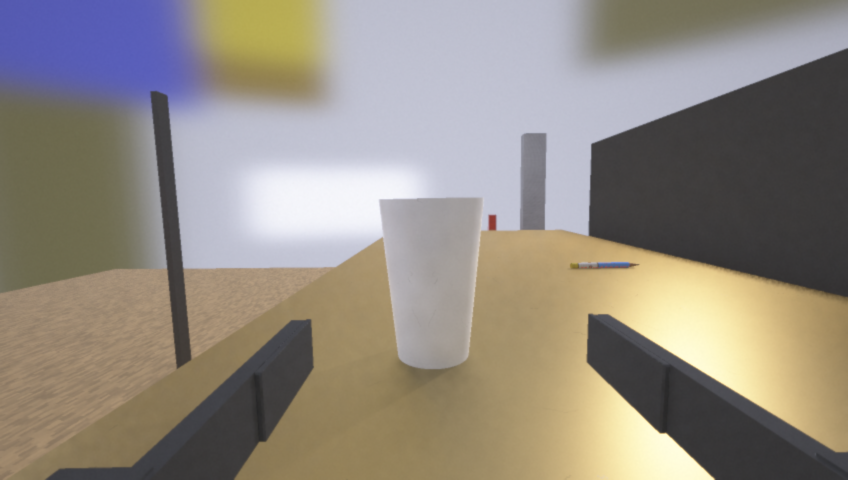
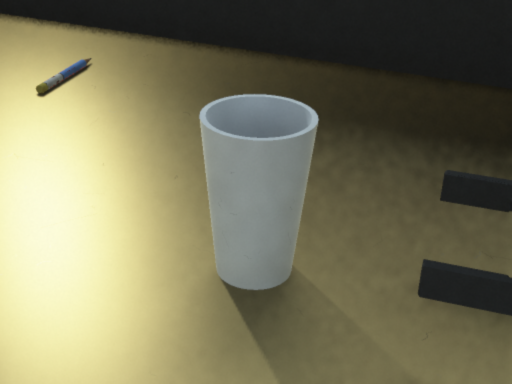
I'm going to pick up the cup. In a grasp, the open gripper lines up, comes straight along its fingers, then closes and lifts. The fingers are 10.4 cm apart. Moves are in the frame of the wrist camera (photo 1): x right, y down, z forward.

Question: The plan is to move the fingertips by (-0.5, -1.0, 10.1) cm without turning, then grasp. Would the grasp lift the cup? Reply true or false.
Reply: true

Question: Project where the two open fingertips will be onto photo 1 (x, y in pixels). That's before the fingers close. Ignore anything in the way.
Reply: (353, 284) and (510, 281)

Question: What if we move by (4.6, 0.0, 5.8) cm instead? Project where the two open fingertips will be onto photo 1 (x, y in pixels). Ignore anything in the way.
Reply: (431, 312) and (624, 309)

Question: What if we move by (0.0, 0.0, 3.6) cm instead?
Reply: (336, 321) and (552, 317)

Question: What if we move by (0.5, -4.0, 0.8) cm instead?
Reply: (332, 237) and (590, 232)

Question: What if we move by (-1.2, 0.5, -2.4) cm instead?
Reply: (250, 381) and (581, 375)

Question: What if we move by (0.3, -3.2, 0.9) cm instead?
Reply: (326, 256) and (584, 252)

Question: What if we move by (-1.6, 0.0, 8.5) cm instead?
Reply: (330, 303) and (499, 300)

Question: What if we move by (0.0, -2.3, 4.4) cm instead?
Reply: (339, 271) and (547, 267)

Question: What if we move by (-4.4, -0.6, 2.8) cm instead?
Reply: (237, 311) and (463, 307)
